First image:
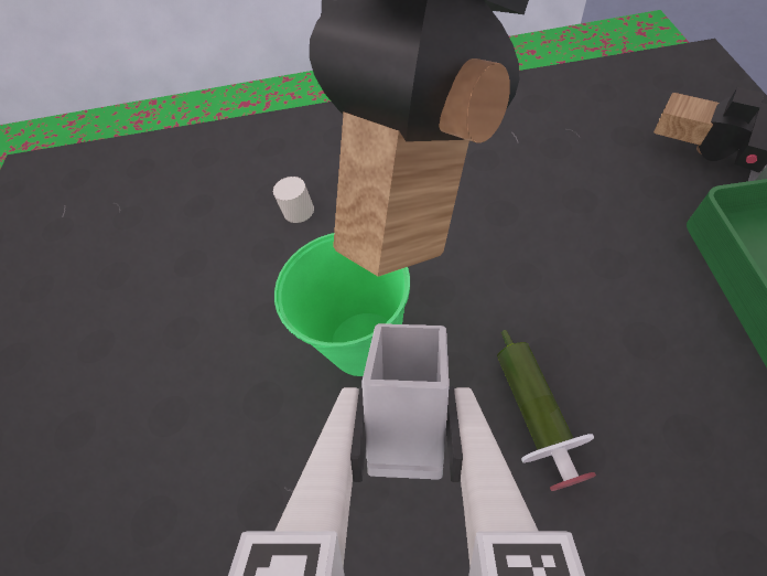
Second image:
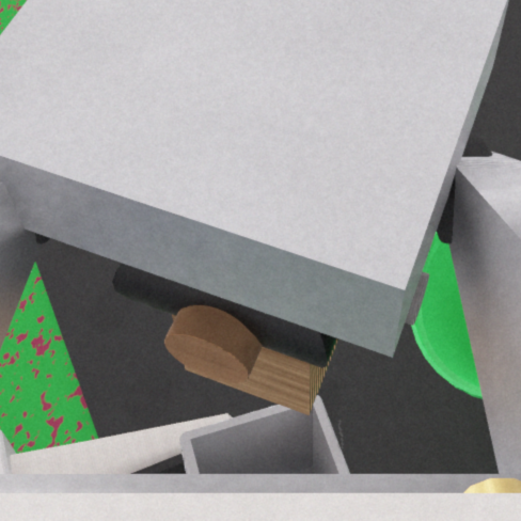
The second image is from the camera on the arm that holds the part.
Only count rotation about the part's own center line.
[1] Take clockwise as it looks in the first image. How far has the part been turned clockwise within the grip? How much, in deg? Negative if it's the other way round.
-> 21

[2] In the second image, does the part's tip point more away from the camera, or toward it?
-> away

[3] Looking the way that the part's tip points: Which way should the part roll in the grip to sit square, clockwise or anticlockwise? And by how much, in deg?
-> anticlockwise, 21 degrees
